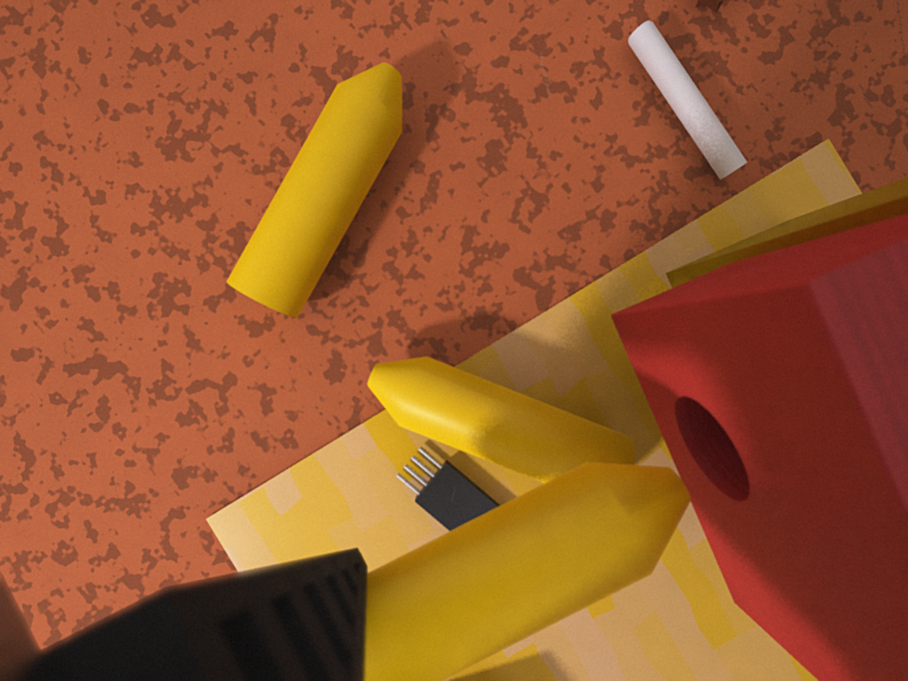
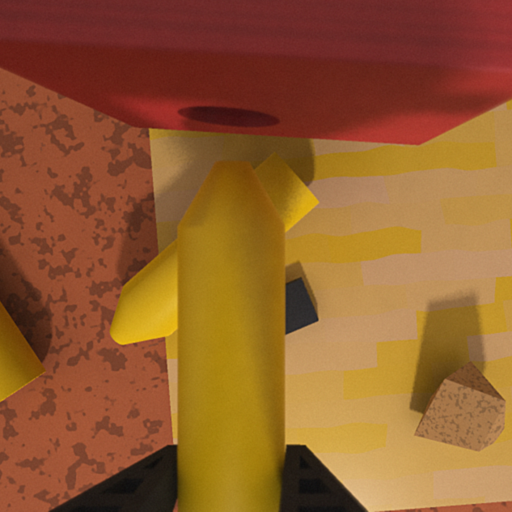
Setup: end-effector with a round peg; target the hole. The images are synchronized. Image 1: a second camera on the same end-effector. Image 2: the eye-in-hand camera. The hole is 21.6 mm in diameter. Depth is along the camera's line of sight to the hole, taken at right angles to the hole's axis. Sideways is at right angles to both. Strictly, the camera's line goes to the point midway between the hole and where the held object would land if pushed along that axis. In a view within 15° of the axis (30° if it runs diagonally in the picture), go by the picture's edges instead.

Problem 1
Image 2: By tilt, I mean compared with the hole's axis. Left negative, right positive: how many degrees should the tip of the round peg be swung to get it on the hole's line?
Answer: 4°
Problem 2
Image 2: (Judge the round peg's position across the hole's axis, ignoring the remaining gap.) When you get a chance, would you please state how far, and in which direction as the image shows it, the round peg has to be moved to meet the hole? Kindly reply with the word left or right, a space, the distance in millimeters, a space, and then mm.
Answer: left 1.1 mm
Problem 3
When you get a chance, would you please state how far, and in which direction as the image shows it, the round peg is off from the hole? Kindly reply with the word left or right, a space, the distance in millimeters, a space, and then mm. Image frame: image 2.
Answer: right 1.1 mm
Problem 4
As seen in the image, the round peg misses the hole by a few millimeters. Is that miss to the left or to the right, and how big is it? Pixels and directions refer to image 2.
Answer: To the right, 1.1 mm
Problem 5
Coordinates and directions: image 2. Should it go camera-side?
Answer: No.
